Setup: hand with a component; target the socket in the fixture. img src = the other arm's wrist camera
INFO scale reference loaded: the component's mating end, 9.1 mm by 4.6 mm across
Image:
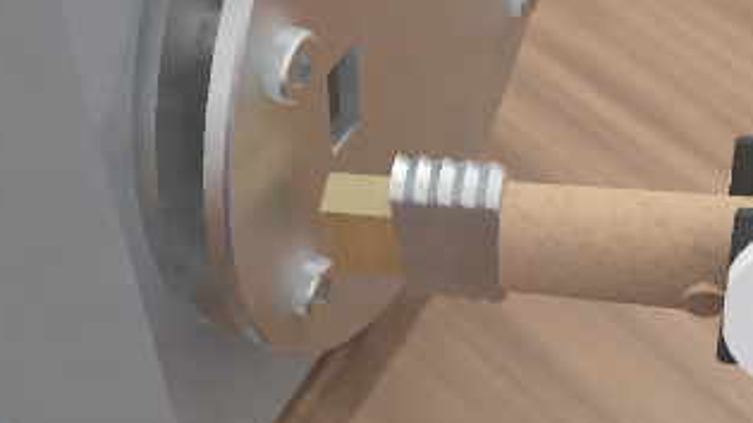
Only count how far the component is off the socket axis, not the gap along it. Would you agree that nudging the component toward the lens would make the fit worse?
Yes
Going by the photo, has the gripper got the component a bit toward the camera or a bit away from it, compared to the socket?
A bit toward the camera, 1.1 mm.
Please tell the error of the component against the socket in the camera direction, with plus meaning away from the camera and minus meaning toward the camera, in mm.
-1.1 mm
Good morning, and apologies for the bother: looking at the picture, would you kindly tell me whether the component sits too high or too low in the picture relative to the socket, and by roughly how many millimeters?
Too low, by 11.2 mm
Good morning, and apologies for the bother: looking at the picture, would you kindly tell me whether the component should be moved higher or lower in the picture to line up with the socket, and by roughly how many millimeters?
Higher, by 11.2 mm
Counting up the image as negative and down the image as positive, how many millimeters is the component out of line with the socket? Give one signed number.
+11.2 mm
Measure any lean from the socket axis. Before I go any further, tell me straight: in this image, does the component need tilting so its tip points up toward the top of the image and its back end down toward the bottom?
Yes
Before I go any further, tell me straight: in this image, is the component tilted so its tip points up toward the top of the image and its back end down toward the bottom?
No
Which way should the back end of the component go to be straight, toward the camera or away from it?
Toward the camera, by 7.3°.
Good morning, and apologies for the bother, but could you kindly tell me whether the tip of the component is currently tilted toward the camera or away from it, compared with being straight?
Toward
